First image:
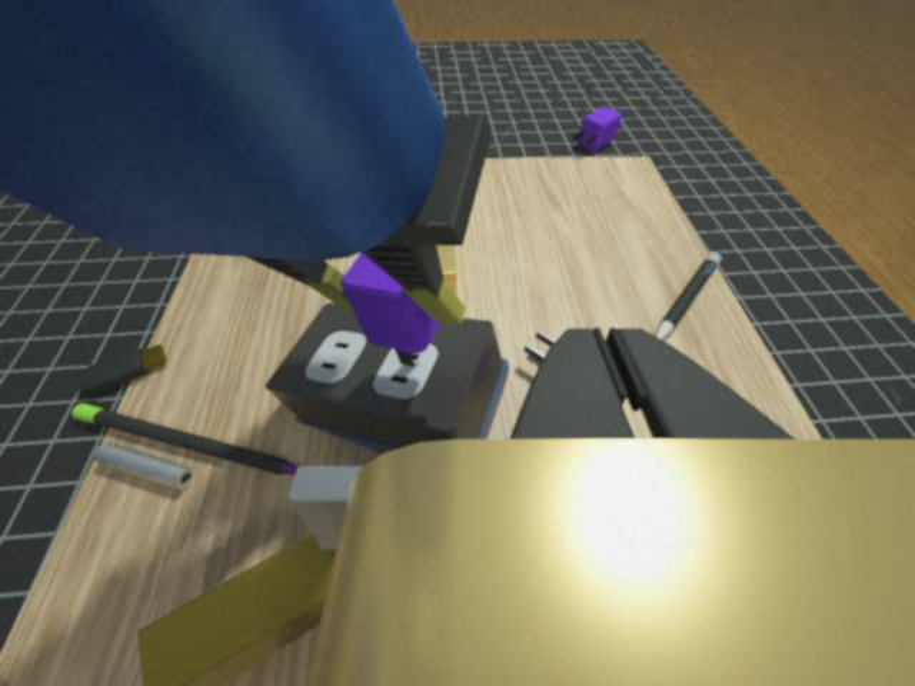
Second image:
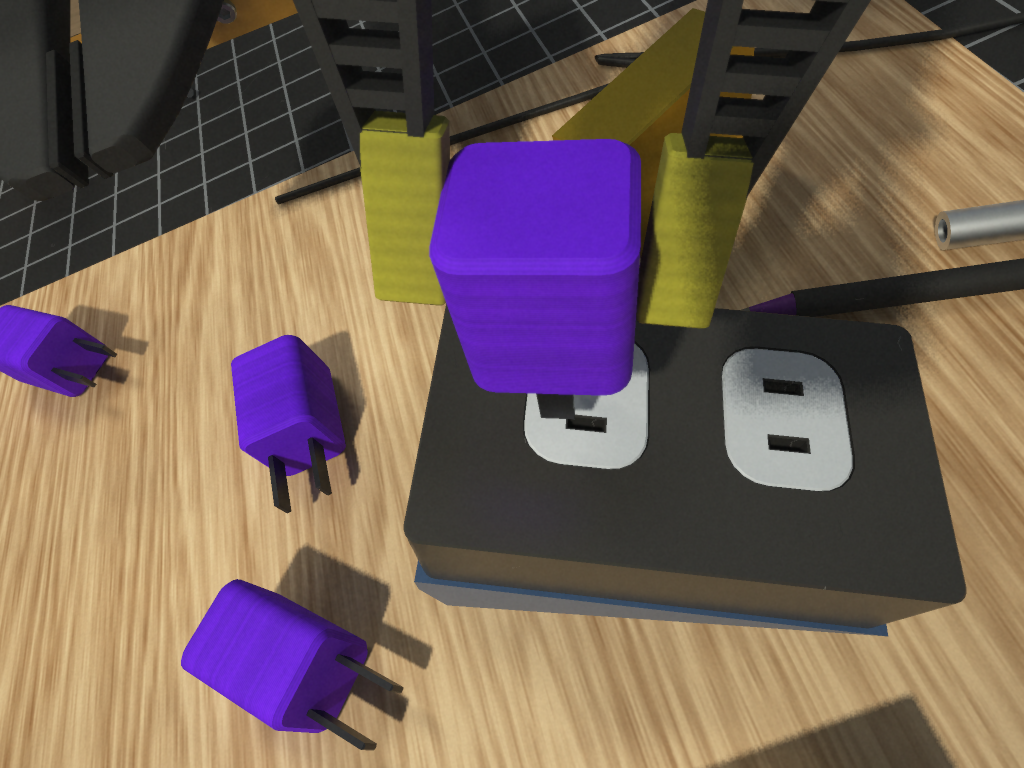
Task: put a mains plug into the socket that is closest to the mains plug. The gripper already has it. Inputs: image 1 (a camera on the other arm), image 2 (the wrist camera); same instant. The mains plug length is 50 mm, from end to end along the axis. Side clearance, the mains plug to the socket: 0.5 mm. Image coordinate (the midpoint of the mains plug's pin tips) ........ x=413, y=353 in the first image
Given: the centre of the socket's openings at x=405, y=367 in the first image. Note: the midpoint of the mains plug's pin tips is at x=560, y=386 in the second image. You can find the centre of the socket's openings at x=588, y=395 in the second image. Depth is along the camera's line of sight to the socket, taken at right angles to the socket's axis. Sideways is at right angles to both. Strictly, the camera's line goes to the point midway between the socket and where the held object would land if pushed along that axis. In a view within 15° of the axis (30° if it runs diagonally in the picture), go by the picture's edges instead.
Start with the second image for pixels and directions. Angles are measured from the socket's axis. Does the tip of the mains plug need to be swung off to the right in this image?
No.
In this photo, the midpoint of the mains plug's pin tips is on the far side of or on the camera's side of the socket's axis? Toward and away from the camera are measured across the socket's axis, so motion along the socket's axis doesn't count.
Camera's side
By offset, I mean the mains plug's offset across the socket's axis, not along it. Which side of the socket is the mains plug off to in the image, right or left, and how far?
Left, 5.7 mm
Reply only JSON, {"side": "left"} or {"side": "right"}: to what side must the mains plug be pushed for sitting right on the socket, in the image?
{"side": "right"}
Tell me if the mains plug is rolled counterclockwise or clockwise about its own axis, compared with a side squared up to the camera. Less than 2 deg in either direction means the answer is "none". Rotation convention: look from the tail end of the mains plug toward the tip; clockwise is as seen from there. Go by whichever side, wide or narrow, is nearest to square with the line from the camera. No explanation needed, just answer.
Clockwise
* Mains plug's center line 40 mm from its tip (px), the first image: x=391, y=287
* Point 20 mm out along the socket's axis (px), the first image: x=389, y=339
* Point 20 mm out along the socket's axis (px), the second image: x=600, y=343
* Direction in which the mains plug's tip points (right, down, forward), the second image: [0.13, 0.50, 0.86]
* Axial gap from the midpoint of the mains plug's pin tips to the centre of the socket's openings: 8.2 mm
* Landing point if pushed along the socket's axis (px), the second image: x=557, y=405
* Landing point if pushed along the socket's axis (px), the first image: x=419, y=364
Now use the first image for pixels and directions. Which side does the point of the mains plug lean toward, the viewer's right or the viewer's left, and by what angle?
The viewer's left, 5°
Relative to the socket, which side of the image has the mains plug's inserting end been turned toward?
Left
